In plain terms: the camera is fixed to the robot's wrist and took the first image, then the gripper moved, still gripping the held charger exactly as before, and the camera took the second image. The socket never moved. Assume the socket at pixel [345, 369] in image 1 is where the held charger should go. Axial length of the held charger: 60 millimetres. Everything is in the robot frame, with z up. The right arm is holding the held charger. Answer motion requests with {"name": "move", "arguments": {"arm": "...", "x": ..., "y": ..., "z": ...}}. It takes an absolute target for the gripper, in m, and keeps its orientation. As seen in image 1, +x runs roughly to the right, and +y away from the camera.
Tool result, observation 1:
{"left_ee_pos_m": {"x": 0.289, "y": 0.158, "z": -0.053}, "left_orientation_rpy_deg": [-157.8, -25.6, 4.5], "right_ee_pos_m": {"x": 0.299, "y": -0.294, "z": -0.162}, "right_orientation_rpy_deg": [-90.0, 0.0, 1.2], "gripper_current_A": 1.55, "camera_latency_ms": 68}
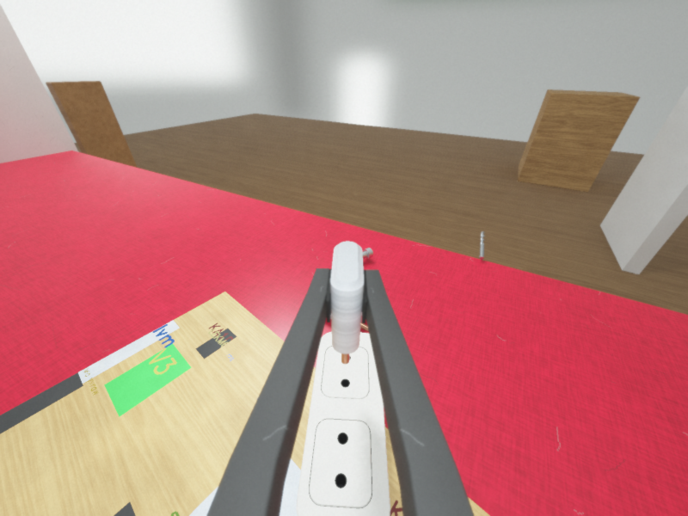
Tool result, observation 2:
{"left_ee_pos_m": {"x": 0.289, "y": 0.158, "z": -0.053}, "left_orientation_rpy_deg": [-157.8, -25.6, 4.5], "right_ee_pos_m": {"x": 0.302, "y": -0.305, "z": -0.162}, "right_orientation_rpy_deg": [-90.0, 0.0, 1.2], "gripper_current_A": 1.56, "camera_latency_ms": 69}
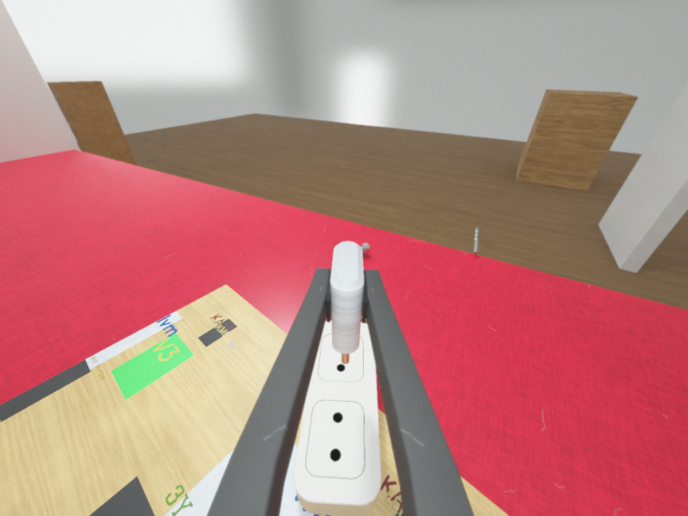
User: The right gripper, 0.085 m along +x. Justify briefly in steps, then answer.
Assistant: Now at {"x": 0.302, "y": -0.305, "z": -0.162}
Move by {"x": 0.085, "y": 0.000, "z": 0.000}
x: 0.302 + 0.085 = 0.387
y: -0.305 + 0.000 = -0.305
z: -0.162 + 0.000 = -0.162
Answer: {"name": "move", "arguments": {"arm": "right", "x": 0.387, "y": -0.305, "z": -0.162}}
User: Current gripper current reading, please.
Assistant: 1.56 A
